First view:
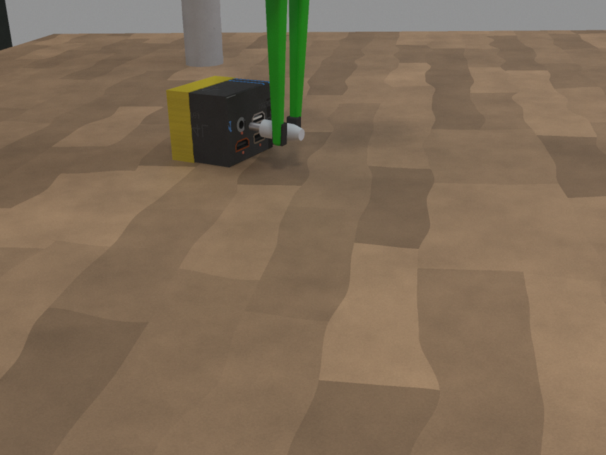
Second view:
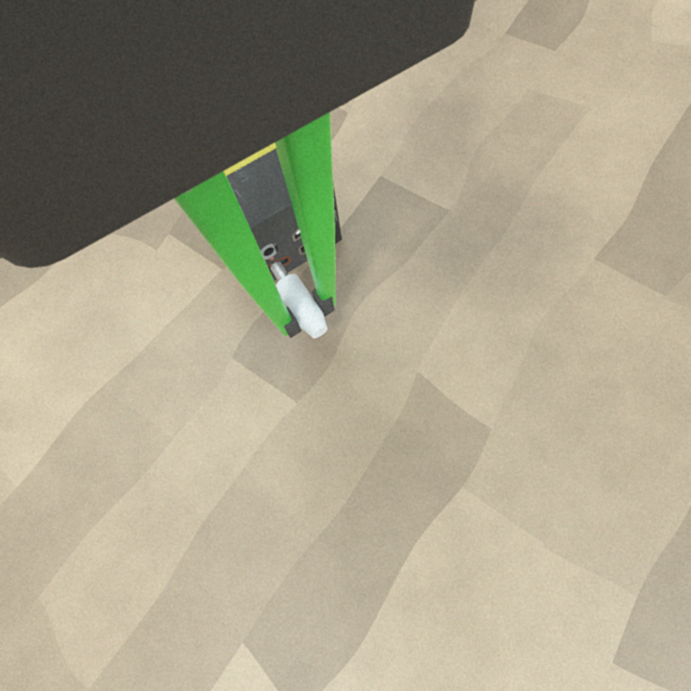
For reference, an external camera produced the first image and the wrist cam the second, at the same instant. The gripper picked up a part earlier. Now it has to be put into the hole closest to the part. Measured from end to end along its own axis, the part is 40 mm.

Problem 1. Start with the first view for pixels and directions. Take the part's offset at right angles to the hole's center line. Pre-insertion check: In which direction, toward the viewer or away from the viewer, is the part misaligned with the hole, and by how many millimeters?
Toward the viewer, 1.2 mm
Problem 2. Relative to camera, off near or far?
Near
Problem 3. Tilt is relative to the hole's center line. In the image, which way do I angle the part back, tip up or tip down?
Tip down
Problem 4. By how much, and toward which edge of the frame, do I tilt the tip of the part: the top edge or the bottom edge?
2° toward the bottom edge
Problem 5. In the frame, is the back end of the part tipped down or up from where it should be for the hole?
down
